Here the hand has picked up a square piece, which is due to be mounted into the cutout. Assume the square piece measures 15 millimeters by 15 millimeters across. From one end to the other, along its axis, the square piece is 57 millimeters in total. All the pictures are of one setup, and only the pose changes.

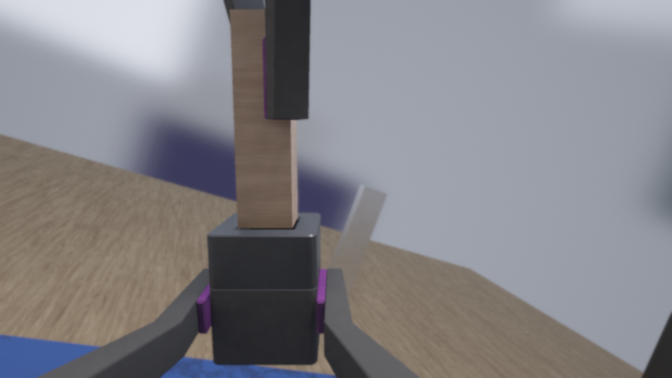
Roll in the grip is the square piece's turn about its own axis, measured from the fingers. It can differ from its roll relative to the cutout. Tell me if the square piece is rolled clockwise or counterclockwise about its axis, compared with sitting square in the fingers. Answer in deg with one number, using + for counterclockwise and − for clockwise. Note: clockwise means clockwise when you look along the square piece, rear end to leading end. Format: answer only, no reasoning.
-30
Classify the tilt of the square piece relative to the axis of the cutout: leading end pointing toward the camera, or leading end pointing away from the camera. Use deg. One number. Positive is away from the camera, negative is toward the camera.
0
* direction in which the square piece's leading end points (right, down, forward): [0.00, 0.99, 0.14]

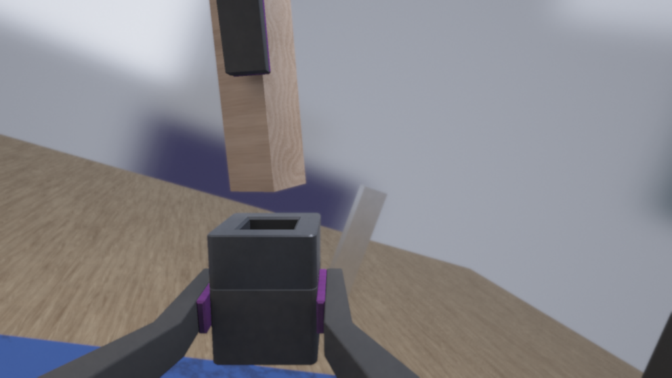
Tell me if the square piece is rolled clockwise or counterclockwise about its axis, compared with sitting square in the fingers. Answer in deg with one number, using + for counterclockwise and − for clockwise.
-29
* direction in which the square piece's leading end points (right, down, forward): [0.07, 0.99, 0.14]

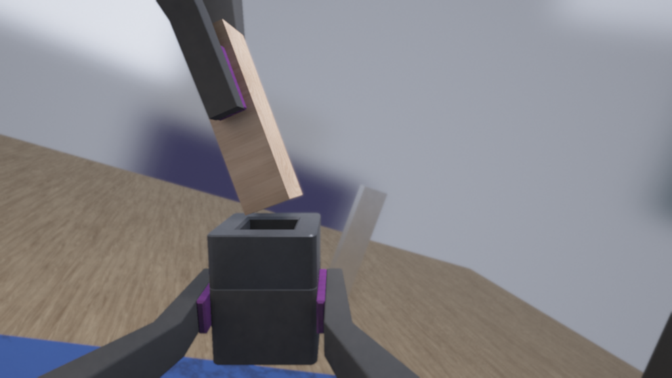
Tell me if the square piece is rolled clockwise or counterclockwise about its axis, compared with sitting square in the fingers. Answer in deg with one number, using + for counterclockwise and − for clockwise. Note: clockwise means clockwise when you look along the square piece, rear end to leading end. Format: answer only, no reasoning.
0
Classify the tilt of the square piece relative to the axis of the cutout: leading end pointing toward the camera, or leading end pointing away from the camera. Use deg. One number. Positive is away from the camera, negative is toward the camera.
-11
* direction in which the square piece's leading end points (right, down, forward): [0.35, 0.94, 0.00]

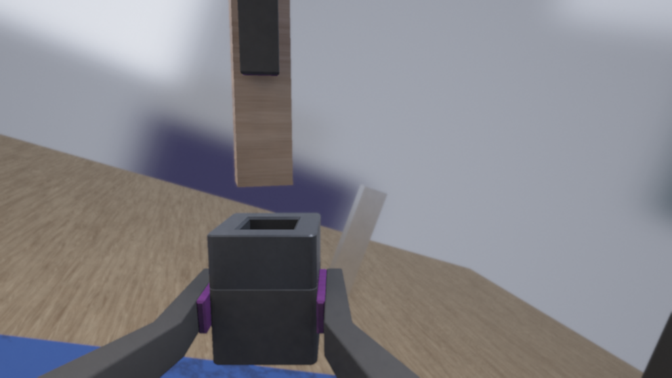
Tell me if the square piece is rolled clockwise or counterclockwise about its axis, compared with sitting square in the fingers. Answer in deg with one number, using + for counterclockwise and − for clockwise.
7
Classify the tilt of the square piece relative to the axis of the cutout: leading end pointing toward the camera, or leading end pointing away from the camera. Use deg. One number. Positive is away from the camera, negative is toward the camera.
0
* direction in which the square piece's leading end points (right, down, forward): [0.00, 0.99, 0.14]

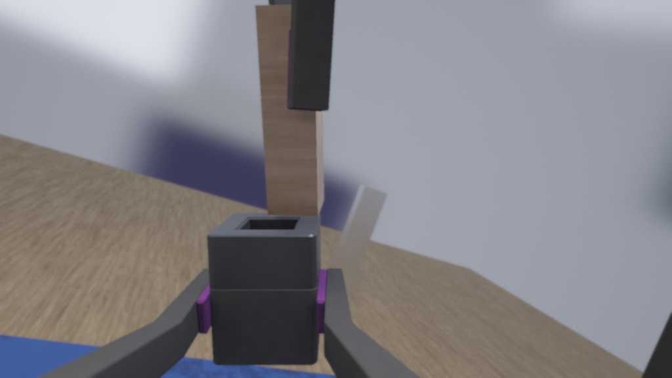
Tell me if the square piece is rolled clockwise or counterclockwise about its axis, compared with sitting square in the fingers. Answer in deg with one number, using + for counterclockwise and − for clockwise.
-23
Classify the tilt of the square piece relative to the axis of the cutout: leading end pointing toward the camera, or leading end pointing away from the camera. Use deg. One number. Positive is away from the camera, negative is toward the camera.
9
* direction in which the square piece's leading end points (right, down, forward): [0.00, 0.96, 0.29]

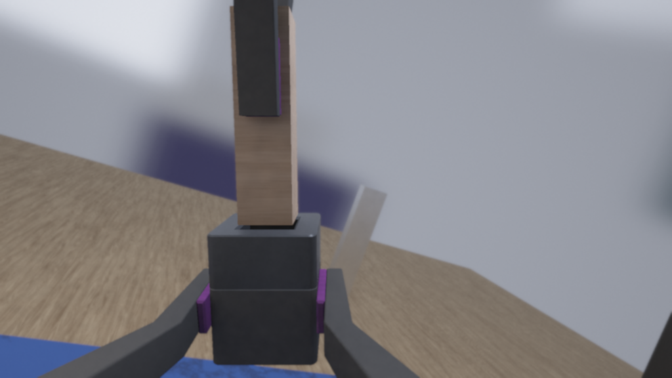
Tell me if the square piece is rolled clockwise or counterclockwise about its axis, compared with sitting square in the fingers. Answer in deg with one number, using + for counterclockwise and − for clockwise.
0
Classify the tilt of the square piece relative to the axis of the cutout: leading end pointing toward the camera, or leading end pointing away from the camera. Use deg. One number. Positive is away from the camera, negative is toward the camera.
0
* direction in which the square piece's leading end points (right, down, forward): [0.00, 0.99, 0.14]

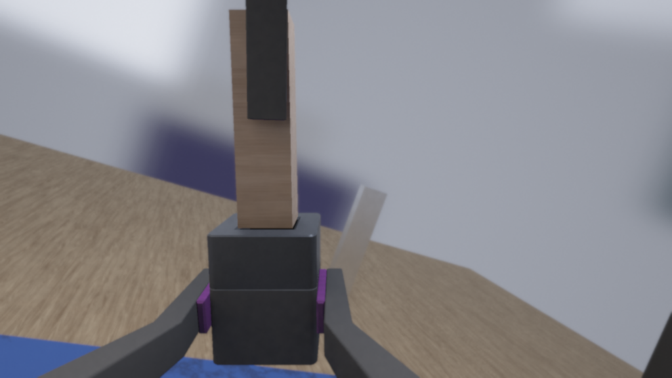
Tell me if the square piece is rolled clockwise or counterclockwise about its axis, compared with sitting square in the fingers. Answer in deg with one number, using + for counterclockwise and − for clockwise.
-9
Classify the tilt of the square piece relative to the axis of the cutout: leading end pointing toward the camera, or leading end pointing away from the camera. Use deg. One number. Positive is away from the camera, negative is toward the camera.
0
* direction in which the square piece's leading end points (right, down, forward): [0.00, 0.99, 0.14]

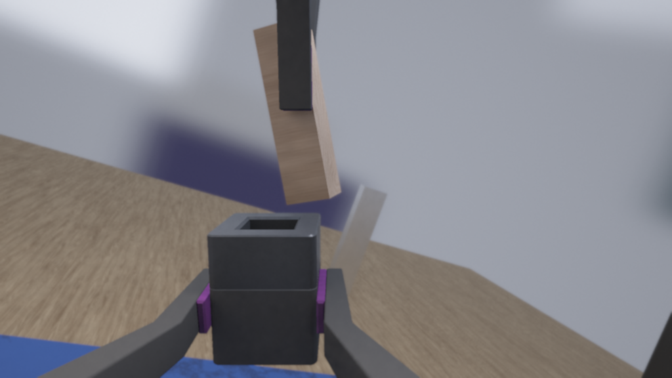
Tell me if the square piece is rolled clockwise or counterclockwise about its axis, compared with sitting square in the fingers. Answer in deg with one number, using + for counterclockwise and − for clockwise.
-15
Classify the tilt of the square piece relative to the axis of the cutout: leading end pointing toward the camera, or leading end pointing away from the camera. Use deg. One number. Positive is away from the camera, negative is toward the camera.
-4
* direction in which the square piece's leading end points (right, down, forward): [0.18, 0.98, 0.09]
